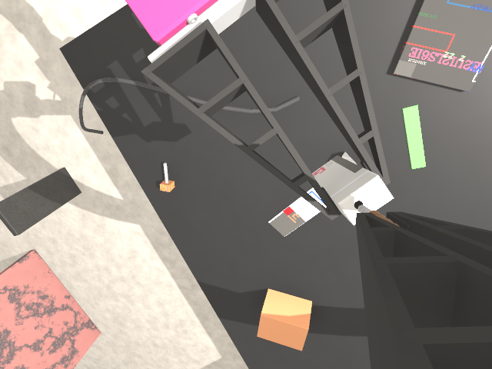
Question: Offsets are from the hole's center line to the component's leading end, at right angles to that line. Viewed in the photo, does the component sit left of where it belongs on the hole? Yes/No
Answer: No

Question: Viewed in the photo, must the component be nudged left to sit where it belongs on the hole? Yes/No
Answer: Yes

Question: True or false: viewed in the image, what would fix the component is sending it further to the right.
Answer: False

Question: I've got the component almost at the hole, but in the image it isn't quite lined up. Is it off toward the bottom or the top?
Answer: bottom

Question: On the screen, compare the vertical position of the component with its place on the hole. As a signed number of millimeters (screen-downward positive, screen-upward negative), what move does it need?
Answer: -1 mm

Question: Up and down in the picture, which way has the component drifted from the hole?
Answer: Down
